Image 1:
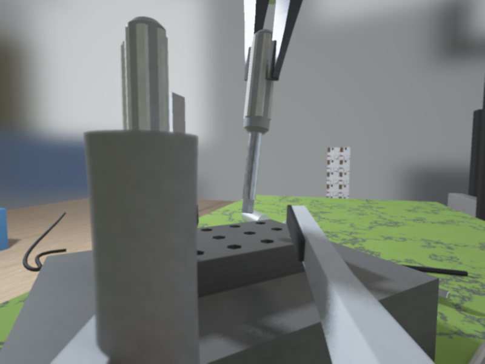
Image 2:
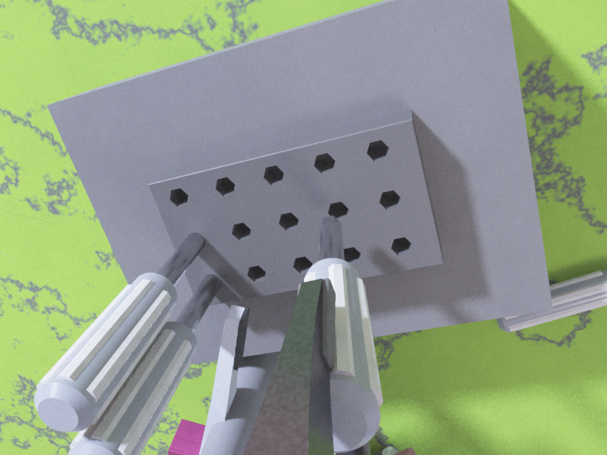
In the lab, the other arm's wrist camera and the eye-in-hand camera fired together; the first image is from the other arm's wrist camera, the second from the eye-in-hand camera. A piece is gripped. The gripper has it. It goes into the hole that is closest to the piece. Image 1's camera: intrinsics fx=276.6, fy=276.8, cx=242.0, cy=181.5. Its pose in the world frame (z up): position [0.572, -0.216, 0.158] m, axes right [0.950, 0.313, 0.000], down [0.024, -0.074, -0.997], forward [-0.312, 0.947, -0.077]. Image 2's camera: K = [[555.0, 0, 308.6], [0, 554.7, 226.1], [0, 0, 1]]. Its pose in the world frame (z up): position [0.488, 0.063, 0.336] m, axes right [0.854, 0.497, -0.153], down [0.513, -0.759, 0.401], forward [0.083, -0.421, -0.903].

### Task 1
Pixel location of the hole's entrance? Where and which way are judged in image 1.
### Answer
[249, 233]
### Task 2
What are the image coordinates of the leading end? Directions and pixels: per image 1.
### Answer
[247, 213]
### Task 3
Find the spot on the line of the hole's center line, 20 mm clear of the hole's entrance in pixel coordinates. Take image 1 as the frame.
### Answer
[249, 205]
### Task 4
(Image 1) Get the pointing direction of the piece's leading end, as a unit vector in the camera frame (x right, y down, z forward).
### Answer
[-0.10, 0.99, -0.04]
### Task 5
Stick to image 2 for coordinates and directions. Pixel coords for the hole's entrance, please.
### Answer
[338, 211]
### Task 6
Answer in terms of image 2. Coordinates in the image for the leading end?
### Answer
[330, 225]
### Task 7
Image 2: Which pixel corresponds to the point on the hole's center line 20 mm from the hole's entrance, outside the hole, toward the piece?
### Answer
[333, 229]
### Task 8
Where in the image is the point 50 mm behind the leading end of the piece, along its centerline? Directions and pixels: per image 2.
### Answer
[332, 272]
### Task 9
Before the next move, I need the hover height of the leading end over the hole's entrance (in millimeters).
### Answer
15 mm
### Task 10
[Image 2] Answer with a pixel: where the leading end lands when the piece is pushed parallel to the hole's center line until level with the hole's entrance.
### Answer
[334, 212]
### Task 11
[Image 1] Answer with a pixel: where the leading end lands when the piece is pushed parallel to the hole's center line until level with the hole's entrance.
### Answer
[247, 233]
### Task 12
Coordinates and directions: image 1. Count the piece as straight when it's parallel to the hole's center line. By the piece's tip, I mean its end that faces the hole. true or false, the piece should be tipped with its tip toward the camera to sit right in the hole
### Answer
false
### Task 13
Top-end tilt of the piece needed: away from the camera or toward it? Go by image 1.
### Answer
The top end needs tilting 7° toward the camera.
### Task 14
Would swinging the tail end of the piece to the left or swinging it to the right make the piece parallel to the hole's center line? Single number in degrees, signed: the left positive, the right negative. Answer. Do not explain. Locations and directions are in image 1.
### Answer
6
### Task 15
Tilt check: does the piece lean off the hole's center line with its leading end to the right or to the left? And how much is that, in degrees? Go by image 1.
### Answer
left, 6°
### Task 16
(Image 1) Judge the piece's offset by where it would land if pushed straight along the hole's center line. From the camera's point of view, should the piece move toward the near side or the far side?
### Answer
Toward the far side.
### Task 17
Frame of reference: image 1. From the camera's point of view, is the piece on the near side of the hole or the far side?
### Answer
The near side.
